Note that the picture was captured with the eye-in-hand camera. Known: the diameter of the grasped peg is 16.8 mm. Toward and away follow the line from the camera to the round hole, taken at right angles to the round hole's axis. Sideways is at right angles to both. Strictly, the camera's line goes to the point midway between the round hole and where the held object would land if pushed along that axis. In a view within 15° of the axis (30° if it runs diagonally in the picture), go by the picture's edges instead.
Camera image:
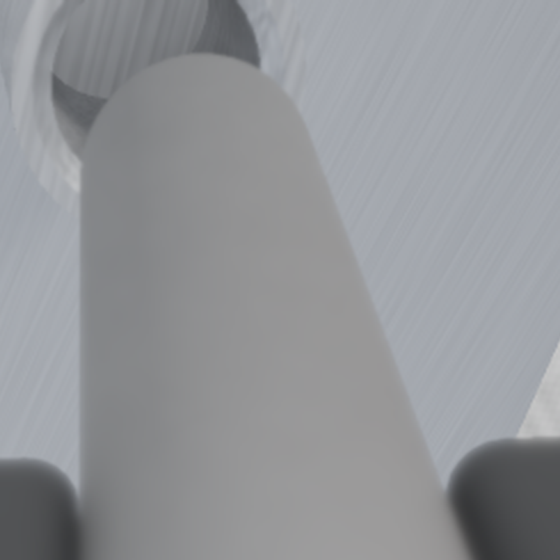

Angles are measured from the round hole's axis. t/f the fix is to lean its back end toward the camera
false

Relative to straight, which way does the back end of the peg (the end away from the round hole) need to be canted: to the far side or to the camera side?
Far side

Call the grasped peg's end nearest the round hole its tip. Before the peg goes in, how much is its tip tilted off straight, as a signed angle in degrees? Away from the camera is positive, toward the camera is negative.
+5°

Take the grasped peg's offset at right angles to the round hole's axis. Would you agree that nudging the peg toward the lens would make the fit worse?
No

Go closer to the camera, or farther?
Closer.

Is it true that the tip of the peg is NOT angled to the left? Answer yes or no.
yes

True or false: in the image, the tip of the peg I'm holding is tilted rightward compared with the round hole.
True
